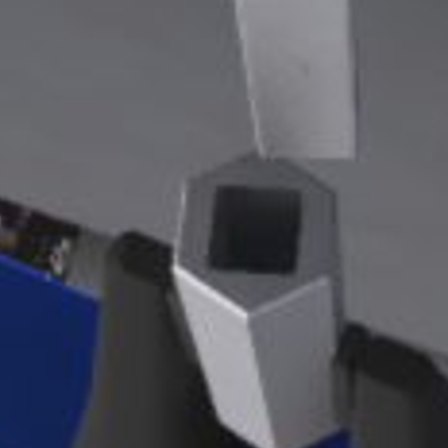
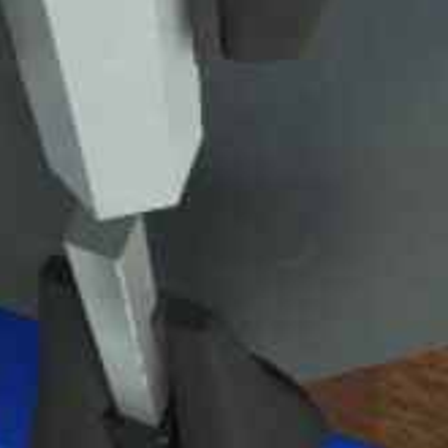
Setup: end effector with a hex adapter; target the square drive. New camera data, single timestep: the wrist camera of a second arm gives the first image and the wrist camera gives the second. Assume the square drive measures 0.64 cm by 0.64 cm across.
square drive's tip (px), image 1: (309, 112)
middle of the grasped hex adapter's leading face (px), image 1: (255, 229)
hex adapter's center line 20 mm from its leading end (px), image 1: (269, 304)
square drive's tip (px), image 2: (102, 224)
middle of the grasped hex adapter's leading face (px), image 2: (126, 152)
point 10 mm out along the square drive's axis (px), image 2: (93, 187)
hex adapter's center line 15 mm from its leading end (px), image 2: (112, 74)
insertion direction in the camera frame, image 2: [0.00, 0.46, 0.89]
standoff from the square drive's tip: 23.0 mm
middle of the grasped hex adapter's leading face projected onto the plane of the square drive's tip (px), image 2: (142, 244)
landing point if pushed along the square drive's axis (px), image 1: (235, 118)

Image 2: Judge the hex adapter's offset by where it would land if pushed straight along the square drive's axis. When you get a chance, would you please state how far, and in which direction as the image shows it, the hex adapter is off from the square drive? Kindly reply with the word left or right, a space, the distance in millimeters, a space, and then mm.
right 3.7 mm

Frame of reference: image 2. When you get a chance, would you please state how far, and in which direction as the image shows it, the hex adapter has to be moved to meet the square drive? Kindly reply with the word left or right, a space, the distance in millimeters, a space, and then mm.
left 3.7 mm

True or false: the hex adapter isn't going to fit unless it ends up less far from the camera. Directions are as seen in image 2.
False

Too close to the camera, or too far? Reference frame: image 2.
Too close.

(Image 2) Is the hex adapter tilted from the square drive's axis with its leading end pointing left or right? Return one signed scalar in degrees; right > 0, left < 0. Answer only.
0.0

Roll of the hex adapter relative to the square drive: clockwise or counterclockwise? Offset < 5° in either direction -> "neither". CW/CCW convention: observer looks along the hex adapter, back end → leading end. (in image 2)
neither

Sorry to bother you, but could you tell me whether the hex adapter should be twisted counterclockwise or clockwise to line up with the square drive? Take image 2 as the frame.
Clockwise
